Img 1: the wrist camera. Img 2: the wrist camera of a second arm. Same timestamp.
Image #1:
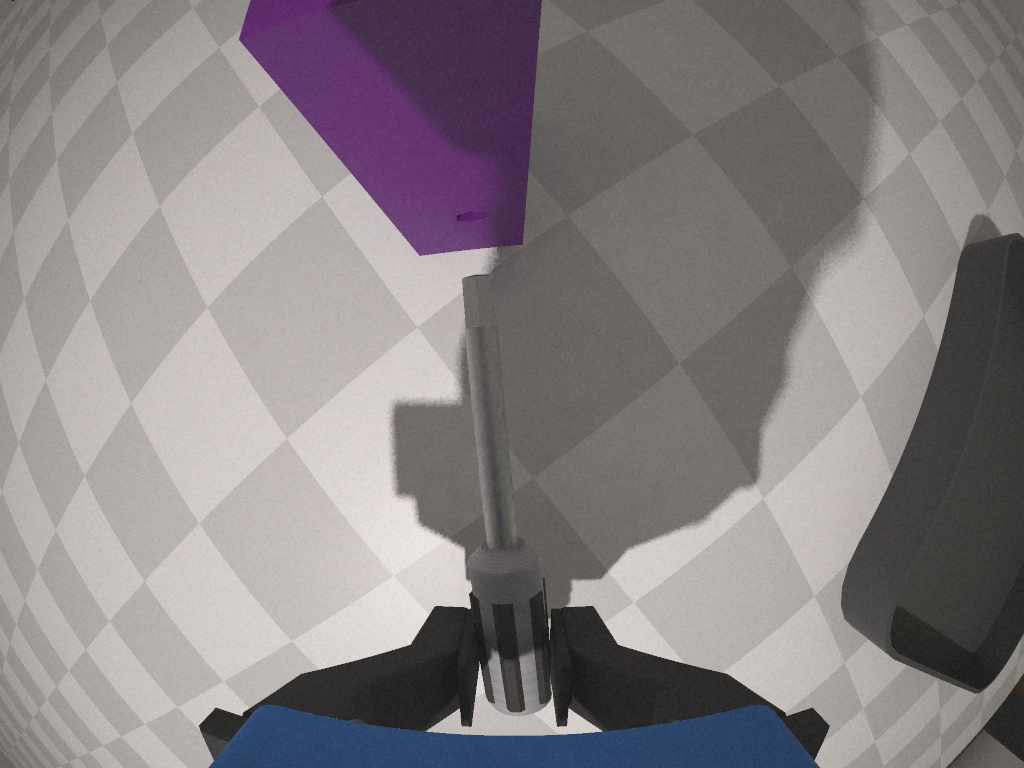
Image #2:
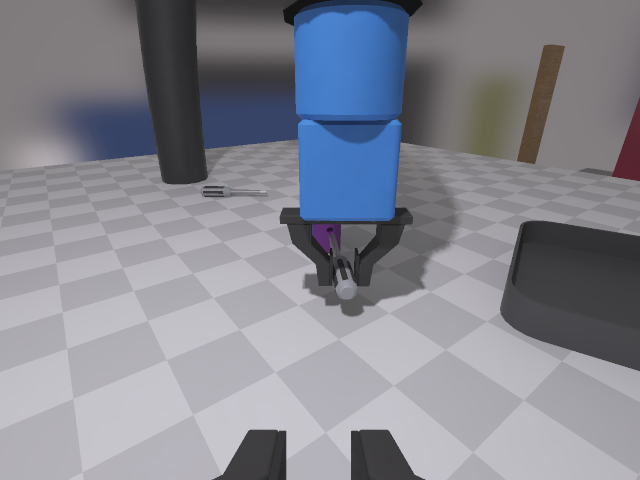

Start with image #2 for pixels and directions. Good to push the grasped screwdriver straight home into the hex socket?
Yes. It's lined up and straight, so slide it straight in.

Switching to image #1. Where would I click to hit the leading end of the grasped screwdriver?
[476, 277]

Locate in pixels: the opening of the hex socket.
[471, 217]

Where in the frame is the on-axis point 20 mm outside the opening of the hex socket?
[479, 315]

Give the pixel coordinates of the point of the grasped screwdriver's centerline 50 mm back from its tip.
[501, 530]

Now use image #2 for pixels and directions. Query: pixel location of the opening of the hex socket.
[329, 230]

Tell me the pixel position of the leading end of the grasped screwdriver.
[331, 235]

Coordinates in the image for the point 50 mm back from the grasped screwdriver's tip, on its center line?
[338, 260]

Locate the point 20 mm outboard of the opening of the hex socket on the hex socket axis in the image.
[332, 238]

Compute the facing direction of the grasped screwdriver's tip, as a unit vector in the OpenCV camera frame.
[-0.08, -0.41, 0.91]

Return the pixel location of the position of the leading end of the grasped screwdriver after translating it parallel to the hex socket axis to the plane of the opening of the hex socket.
[329, 230]

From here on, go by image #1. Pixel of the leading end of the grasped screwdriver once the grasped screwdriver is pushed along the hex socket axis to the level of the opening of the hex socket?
[471, 217]
